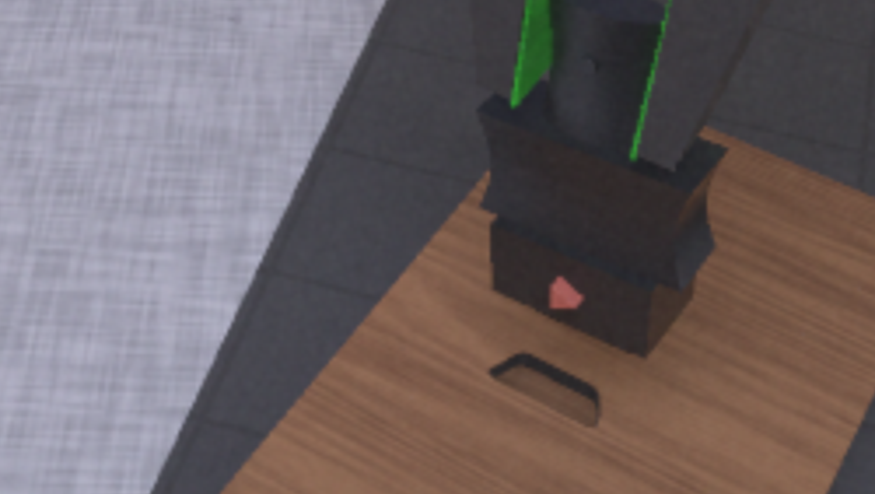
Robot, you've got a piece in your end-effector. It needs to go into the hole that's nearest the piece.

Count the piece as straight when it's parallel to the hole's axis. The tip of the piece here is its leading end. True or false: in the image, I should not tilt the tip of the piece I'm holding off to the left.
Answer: False

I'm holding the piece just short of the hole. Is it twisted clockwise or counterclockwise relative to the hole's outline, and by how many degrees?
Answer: Clockwise, 4 degrees.

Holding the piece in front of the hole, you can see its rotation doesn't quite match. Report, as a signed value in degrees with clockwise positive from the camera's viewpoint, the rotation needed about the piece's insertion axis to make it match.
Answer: -4 degrees

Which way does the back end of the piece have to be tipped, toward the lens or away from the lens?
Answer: Toward the lens

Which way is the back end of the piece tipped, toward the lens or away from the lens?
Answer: Away from the lens

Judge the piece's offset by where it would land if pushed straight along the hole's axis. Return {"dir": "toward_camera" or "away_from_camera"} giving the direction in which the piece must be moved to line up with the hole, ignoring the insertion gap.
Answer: {"dir": "away_from_camera"}

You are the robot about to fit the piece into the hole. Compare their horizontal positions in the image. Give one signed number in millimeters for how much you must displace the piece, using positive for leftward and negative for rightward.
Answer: +5 mm

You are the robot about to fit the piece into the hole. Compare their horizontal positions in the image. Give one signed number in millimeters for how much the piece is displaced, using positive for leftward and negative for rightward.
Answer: -5 mm

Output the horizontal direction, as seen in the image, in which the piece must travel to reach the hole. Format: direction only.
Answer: left
